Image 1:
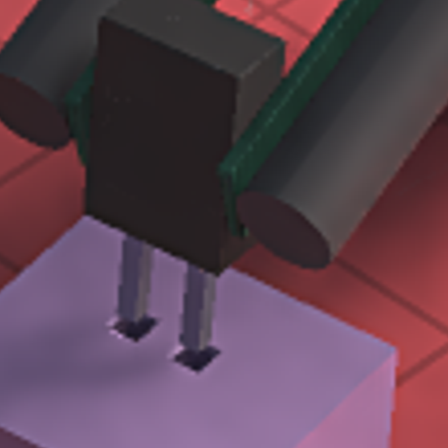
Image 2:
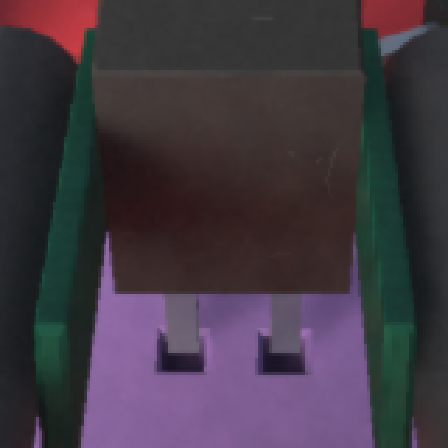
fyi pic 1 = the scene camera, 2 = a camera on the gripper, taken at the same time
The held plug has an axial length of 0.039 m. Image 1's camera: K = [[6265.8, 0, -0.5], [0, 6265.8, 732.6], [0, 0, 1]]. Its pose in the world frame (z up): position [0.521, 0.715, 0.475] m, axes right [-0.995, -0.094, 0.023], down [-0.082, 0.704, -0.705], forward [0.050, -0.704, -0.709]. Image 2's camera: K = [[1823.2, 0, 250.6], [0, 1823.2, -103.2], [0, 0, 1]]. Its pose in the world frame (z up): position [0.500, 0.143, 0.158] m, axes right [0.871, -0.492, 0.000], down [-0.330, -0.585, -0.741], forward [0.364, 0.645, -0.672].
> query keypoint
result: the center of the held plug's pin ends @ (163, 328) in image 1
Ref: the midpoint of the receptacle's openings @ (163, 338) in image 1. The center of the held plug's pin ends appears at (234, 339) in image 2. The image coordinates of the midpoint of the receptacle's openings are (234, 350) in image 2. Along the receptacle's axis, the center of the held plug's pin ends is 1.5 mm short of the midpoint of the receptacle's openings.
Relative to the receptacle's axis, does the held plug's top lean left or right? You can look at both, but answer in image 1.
right
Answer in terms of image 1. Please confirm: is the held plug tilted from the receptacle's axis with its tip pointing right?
no
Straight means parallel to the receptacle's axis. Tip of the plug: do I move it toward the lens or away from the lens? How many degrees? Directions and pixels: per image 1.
Away from the lens, 3°
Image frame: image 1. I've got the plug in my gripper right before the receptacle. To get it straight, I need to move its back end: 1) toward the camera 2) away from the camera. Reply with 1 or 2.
1
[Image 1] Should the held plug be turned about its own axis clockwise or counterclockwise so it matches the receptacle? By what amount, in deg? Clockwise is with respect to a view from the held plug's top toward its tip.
clockwise, 1 degree
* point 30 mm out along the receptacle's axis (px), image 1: (175, 119)
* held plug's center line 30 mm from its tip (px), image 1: (185, 99)
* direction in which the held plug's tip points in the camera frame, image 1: [-0.06, 0.74, 0.67]
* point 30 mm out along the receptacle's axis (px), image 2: (231, 100)
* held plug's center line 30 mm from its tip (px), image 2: (230, 106)
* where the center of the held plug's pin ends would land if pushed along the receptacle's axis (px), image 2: (234, 350)
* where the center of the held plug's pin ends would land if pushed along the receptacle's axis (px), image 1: (162, 339)
